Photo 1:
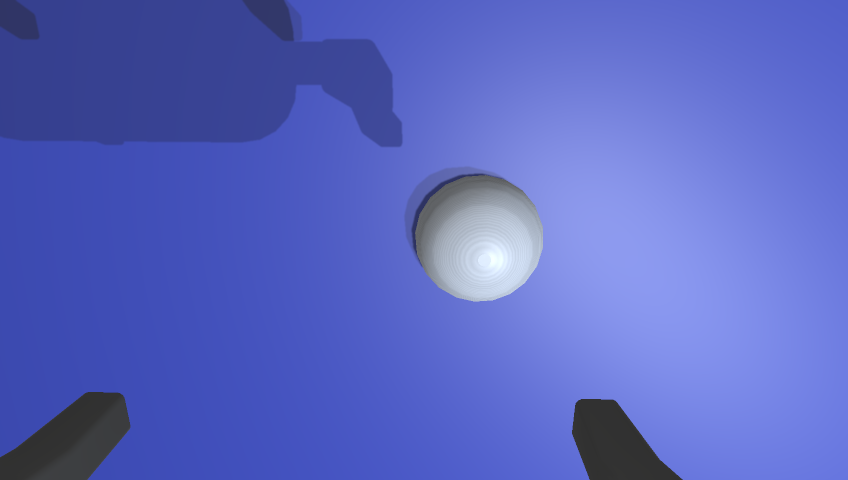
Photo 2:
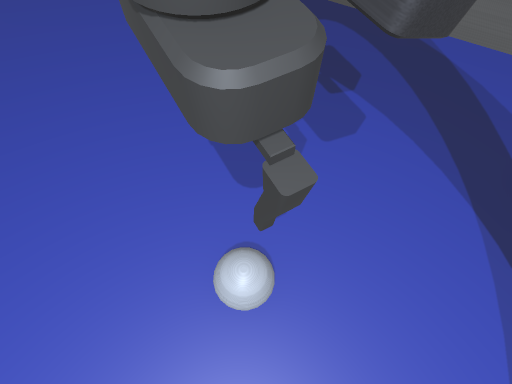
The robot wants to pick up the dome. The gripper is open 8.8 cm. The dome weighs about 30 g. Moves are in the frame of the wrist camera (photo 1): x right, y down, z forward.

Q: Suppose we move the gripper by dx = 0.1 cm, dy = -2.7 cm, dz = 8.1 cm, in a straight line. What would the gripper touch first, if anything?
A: Nothing

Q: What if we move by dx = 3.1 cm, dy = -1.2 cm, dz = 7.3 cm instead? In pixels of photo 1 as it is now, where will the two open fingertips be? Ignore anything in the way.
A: [343, 304] and [605, 307]

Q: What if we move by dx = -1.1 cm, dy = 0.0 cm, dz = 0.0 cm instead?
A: [73, 412] and [518, 418]

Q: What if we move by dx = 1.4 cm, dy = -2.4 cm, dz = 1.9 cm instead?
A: [232, 284] and [607, 288]

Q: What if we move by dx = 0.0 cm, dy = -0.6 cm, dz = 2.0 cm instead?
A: [175, 358] and [549, 363]

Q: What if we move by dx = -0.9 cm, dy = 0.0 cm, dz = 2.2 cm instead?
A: [144, 382] and [511, 387]

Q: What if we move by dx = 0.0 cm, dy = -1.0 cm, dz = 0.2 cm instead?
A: [133, 361] and [570, 367]
